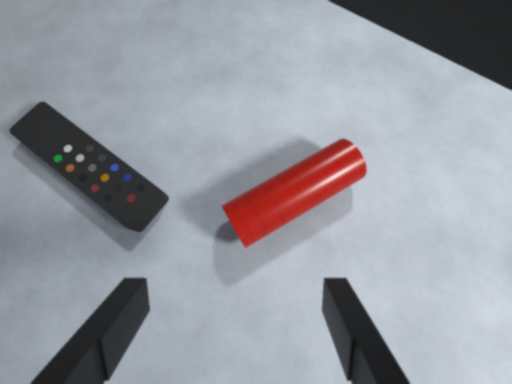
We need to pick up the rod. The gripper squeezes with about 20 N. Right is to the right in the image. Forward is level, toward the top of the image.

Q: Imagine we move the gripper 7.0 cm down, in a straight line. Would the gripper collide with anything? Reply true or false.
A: false

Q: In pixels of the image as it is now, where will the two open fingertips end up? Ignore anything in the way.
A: (186, 285) and (299, 285)
